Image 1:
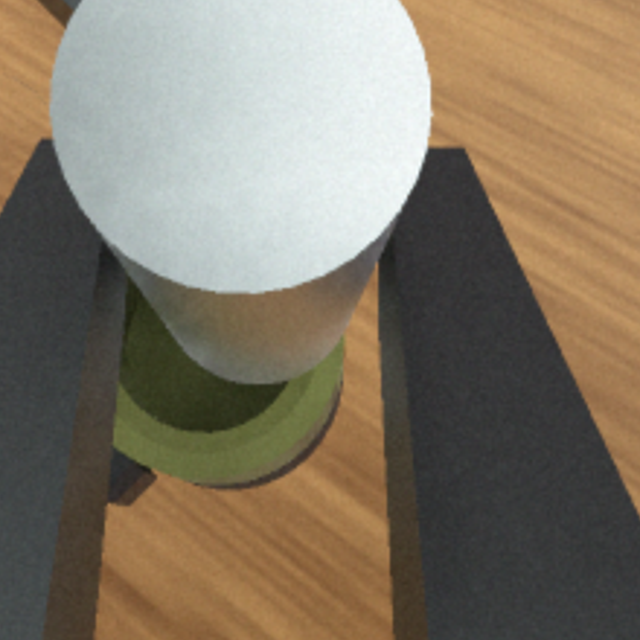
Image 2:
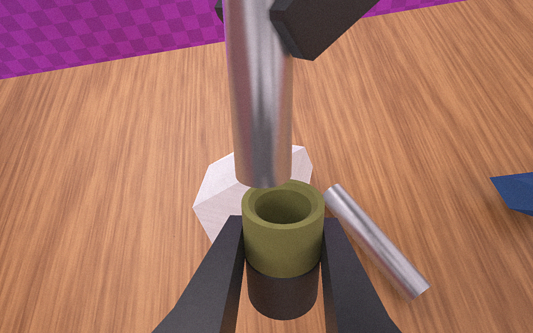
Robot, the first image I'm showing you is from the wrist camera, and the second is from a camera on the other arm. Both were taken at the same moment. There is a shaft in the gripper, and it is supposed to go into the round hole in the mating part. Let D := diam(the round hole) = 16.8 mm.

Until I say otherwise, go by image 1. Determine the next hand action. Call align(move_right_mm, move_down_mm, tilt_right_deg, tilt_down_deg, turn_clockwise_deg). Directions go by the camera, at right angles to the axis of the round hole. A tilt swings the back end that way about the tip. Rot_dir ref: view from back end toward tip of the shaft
align(-5.1, 2.6, -2, -2, 0)
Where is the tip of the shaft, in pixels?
(256, 282)
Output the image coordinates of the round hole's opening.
(201, 328)
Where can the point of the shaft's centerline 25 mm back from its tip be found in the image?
(253, 243)
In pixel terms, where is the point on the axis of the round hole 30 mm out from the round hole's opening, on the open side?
(170, 280)
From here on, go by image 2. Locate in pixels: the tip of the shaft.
(263, 173)
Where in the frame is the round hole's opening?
(282, 201)
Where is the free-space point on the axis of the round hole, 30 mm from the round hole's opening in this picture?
(283, 102)
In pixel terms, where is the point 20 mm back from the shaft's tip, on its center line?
(261, 105)
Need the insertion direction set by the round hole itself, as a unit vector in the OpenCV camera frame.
[0.02, 0.86, 0.51]
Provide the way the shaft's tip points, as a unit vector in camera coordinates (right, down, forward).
[0.02, 0.88, 0.47]
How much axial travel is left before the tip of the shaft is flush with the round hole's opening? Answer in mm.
8 mm
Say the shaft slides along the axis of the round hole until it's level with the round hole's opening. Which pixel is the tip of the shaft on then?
(264, 197)
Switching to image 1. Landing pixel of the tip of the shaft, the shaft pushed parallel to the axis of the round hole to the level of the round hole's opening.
(261, 295)
